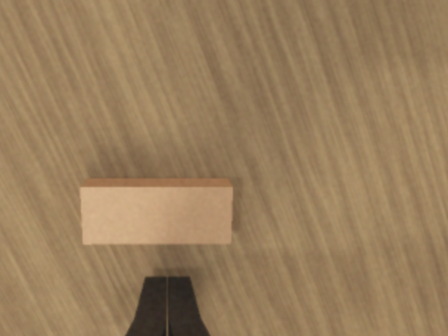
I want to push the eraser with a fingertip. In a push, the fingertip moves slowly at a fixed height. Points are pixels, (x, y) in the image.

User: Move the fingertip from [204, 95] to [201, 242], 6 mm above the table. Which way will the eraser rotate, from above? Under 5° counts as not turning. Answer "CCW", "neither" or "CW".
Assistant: CW
